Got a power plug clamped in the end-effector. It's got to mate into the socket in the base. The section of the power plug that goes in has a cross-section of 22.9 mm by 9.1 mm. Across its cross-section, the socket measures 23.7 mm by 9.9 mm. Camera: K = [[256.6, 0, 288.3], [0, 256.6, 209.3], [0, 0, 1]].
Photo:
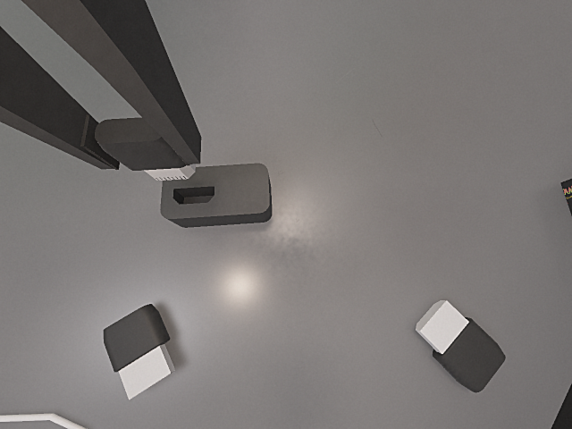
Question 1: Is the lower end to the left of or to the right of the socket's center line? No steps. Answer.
left
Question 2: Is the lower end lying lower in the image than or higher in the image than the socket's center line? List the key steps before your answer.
Lower end at [173, 171], socket at [193, 195]
Gap along the axis ≈ 16.6 mm
Pushed straight in, it lands at [186, 184]
Its miss has a component of 11.5 px toward the top of the picture
Scale that way ≈ 1.62 px/mm
Offset = 11.5 / 1.62 = 7.1 mm
=> higher
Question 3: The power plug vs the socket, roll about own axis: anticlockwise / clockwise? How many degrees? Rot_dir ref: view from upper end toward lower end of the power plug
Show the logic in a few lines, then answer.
Across its lower end, its midline runs from [151, 173] to [195, 170]
Matched to the socket, that would run from [151, 173] to [195, 170]
So it's rolled about 0°
=> 0°
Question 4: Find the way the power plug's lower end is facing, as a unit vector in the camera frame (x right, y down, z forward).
[0.00, 0.28, 0.96]
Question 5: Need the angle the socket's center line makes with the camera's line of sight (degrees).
28°
